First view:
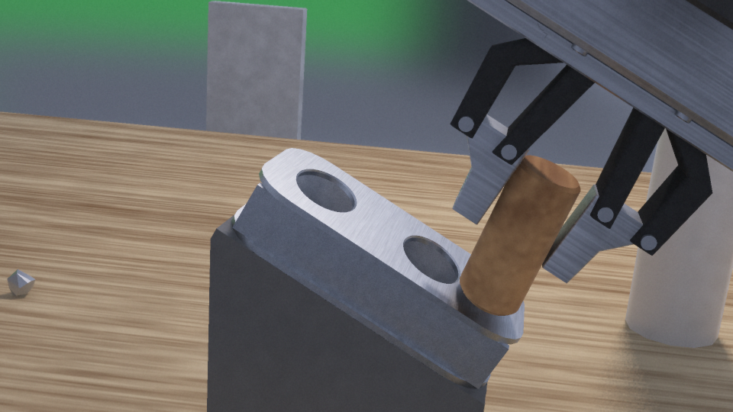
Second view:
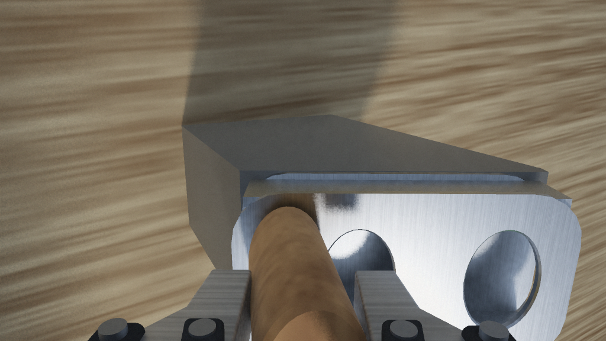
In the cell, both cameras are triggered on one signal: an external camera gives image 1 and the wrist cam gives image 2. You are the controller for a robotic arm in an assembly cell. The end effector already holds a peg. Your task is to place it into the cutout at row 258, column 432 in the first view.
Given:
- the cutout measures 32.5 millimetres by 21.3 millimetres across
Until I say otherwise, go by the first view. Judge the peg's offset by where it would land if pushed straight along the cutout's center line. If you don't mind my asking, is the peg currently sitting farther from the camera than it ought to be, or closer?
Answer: closer
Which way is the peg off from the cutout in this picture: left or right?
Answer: right
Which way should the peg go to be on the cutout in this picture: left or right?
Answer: left
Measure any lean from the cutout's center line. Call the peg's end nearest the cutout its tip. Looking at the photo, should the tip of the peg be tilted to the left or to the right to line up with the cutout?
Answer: To the left.
